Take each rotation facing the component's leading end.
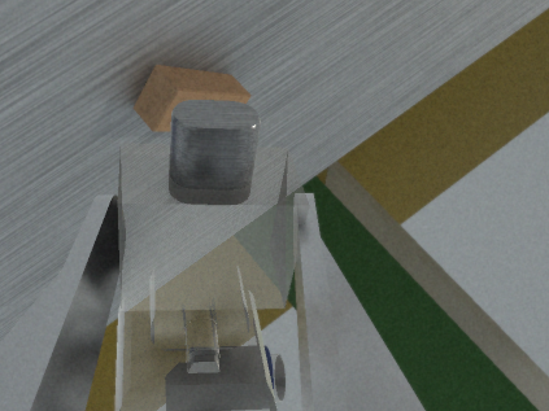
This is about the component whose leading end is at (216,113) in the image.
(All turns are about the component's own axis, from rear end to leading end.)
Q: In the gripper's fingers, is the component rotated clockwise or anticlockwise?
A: anticlockwise

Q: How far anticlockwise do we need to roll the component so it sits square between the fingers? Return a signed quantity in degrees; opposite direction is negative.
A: -9
